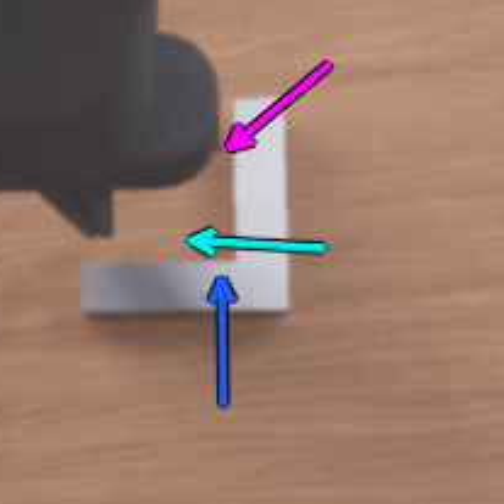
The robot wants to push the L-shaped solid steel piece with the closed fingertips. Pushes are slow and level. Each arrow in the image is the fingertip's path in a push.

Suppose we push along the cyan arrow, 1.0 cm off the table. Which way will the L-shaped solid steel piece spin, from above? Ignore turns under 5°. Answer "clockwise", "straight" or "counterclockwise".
straight
